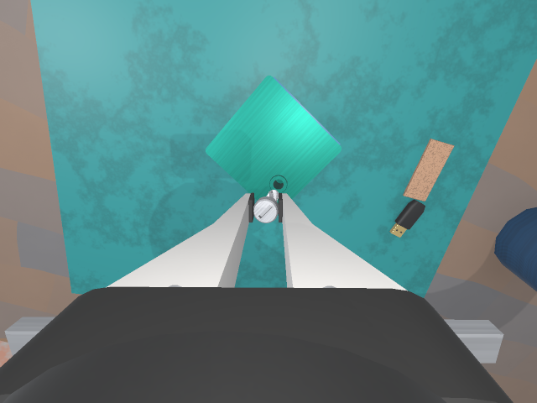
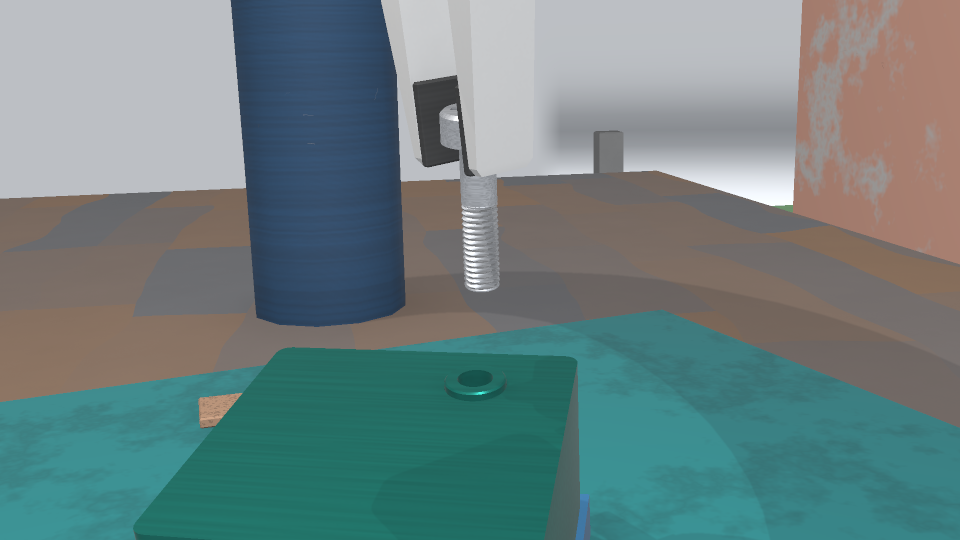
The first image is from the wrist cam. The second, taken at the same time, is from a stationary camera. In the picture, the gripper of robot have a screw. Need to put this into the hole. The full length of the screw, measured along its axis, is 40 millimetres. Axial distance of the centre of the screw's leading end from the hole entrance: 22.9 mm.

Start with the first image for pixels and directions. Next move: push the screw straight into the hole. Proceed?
Not yet. Move the screw 0.0014 m right and 0.0025 m up in the image. Then slide it straight in.
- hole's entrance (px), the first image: [278, 184]
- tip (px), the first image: [273, 194]
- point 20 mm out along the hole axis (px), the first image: [276, 190]
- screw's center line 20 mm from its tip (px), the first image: [269, 202]
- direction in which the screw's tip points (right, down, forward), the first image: [0.13, -0.30, 0.94]
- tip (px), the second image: [482, 285]
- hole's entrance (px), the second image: [475, 378]
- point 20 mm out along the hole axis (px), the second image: [470, 298]
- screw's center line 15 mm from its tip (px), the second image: [479, 222]
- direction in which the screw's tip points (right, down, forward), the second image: [0.03, 0.92, 0.39]
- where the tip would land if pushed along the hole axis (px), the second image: [487, 377]
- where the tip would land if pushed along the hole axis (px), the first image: [276, 187]
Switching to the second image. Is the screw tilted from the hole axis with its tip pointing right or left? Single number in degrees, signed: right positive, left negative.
-1
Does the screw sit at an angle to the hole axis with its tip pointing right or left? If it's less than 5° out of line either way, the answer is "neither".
neither
